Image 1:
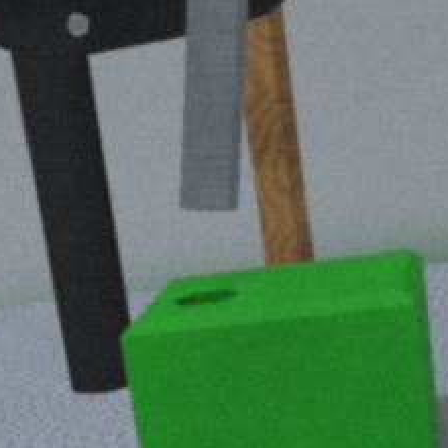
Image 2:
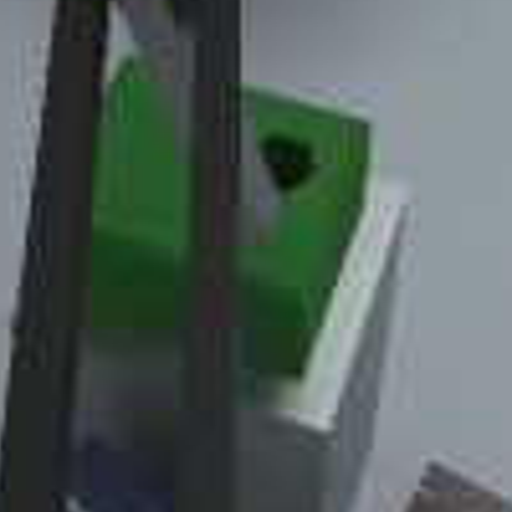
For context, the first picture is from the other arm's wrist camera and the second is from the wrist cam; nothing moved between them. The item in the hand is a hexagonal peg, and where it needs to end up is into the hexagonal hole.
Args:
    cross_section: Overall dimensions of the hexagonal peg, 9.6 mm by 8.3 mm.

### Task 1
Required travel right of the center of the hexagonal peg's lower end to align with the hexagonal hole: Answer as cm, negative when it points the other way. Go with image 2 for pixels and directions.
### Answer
0.48
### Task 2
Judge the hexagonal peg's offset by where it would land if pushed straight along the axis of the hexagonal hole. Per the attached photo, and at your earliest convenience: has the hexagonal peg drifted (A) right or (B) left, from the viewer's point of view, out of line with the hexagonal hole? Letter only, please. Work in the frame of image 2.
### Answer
B
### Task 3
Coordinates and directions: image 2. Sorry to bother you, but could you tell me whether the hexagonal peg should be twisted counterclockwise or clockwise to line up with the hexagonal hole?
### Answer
Clockwise
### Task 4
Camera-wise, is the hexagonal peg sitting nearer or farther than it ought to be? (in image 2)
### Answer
nearer
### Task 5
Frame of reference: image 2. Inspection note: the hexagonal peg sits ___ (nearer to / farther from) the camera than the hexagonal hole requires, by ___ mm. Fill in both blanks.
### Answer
Nearer to, 15.2 mm
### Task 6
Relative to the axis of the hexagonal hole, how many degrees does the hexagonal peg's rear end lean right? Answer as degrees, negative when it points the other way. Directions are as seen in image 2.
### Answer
-11
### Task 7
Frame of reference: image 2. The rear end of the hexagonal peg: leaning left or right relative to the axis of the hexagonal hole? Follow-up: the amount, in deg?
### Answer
left, 11°
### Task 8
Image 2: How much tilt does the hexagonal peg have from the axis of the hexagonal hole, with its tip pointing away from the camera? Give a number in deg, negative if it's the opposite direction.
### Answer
1
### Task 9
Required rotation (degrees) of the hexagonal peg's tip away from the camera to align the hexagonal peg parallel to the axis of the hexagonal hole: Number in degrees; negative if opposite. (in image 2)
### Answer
-1
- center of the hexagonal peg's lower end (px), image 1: (209, 208)
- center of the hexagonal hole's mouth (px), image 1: (206, 297)
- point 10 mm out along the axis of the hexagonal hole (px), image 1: (196, 233)
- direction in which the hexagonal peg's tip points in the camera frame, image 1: [-0.02, 0.96, 0.26]
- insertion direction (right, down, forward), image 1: [0.17, 0.94, 0.30]
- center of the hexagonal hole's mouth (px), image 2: (281, 162)
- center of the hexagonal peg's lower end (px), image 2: (249, 211)
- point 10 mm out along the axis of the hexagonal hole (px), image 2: (281, 126)
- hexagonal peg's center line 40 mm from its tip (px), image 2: (178, 48)
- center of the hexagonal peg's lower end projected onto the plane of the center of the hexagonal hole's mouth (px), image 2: (250, 250)
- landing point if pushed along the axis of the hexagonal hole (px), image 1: (219, 277)
